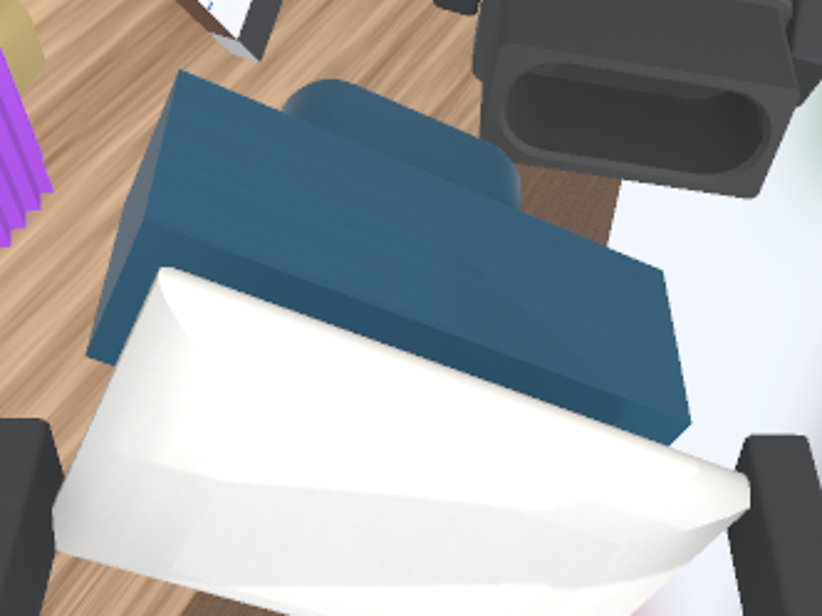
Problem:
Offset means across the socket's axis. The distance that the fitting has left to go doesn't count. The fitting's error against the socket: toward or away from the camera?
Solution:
Away

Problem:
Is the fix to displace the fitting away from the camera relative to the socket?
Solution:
No

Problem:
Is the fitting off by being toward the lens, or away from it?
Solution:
Away from the lens, 2.8 mm.

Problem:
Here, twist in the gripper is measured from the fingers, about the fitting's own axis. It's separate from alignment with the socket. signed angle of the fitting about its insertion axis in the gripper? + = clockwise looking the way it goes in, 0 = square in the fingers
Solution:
+25°

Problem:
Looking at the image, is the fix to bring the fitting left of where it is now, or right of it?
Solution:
The fix is to bring it right.

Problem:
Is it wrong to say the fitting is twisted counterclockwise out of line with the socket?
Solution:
Yes

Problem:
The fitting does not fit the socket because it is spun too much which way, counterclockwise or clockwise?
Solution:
clockwise

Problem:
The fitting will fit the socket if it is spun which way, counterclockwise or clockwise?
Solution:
counterclockwise

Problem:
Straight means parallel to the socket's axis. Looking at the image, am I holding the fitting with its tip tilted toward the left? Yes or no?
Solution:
Yes

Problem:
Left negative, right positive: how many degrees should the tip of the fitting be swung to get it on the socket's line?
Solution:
3°
